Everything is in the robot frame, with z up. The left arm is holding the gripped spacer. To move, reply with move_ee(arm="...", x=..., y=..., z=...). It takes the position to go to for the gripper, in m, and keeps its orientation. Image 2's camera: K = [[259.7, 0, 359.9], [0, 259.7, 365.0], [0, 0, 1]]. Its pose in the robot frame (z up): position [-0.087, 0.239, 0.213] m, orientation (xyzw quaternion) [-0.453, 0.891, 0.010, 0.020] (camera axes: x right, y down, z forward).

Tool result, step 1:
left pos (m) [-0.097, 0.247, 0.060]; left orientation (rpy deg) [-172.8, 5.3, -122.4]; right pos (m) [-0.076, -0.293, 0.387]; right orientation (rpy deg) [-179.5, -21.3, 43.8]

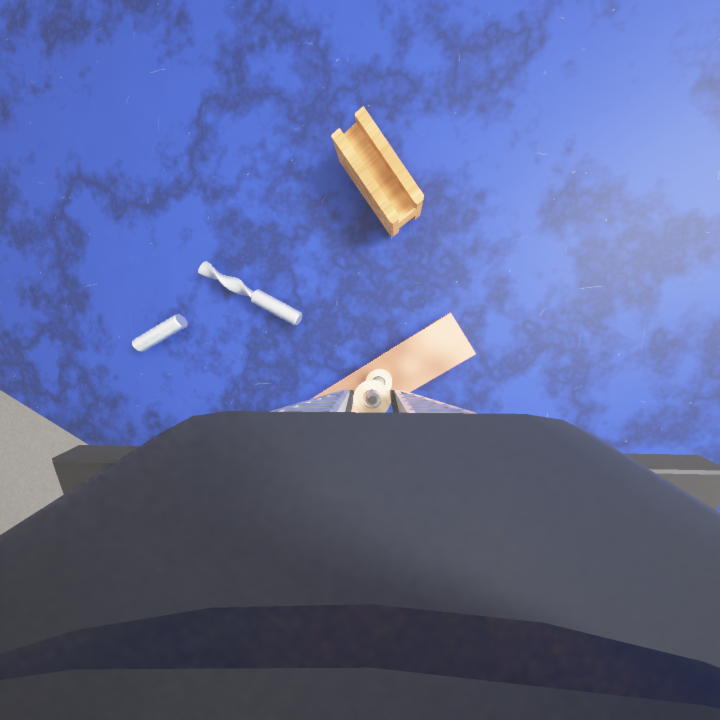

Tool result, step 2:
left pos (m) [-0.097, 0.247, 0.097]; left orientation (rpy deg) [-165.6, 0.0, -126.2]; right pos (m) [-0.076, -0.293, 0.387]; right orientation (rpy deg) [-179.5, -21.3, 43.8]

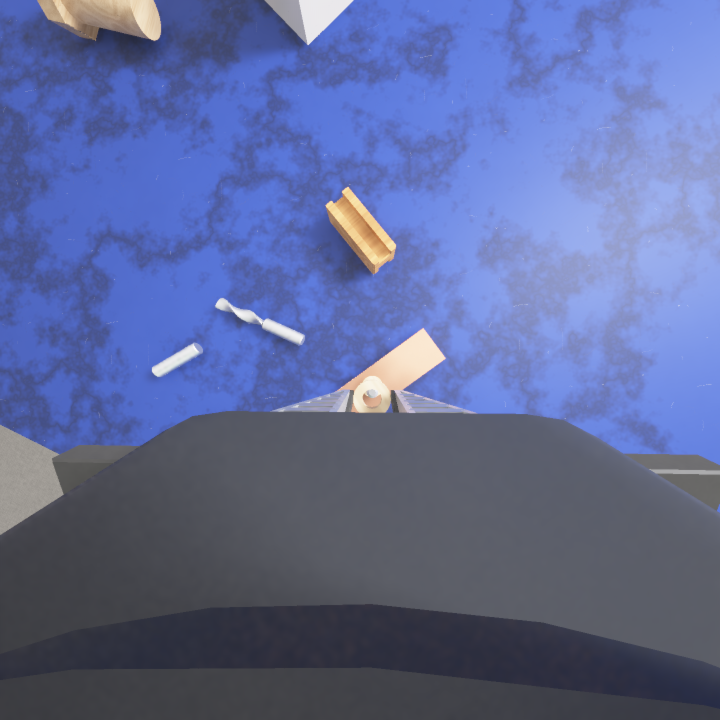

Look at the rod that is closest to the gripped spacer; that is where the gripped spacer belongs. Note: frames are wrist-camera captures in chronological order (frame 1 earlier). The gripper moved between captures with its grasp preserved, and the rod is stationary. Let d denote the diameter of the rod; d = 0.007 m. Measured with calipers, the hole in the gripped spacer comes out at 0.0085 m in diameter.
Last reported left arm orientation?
[-165.6, 0.0, -126.2]

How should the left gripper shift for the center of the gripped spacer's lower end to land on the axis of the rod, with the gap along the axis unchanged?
move_ee(arm="left", x=-0.099, y=0.248, z=0.097)

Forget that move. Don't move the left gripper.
move_ee(arm="left", x=-0.097, y=0.247, z=0.097)
